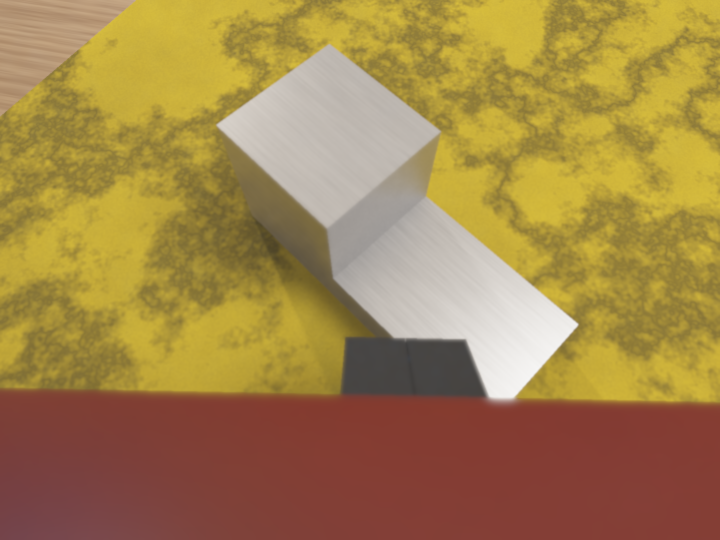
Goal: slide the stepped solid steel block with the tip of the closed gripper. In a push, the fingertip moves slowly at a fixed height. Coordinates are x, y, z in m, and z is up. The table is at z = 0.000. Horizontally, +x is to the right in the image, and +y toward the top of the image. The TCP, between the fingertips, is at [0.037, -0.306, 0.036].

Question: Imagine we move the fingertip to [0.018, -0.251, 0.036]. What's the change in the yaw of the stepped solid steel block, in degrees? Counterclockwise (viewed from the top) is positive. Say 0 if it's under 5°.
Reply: -30

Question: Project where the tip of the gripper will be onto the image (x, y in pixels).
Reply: [325, 167]

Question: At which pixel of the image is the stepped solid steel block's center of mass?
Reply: [369, 221]
